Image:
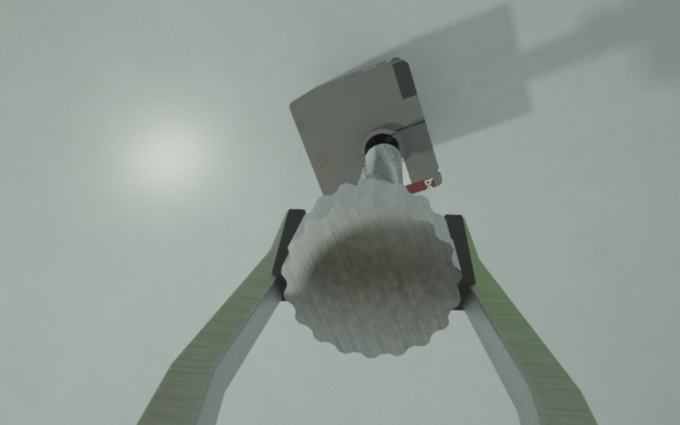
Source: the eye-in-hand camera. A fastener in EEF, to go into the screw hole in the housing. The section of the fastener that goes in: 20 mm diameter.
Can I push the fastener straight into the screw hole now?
Not yet. Swing the fastener's back end 2° right, pivoting on its leading end. Move the fastener 0.6 mm left and 1.2 mm up in the image. Then slide it straight in.
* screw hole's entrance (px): (382,151)
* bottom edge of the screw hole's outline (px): (381,168)
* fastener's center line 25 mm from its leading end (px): (381,175)
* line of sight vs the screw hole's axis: 13°
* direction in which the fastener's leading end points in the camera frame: [0.12, -0.37, 0.92]
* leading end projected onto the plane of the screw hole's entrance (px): (383,153)
